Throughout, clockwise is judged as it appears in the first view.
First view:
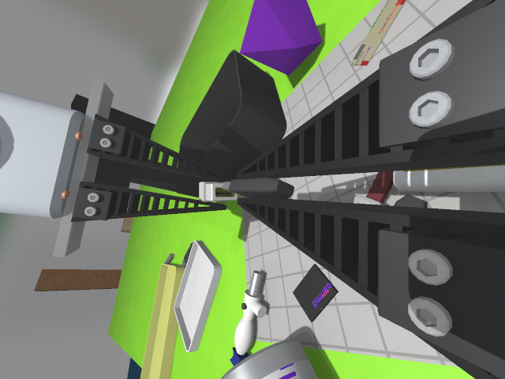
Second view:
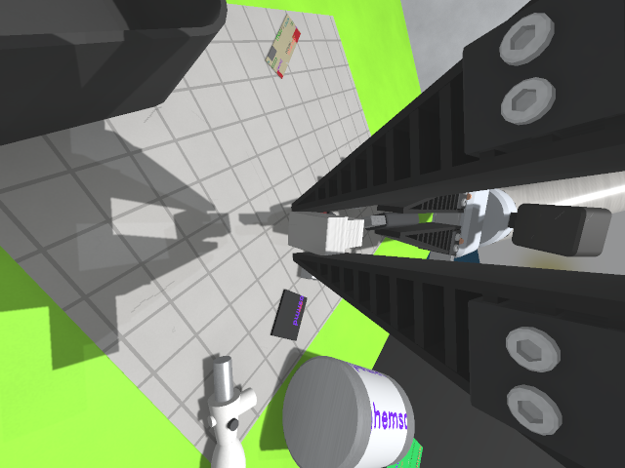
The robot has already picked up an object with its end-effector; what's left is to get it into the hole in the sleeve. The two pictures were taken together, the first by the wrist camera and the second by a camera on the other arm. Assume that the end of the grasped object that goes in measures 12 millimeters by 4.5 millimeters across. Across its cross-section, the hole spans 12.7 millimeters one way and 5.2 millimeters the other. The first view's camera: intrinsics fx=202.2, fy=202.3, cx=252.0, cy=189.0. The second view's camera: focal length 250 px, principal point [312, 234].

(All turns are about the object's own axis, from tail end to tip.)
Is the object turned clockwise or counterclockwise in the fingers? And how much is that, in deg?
clockwise, 18°
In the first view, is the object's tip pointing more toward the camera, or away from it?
away
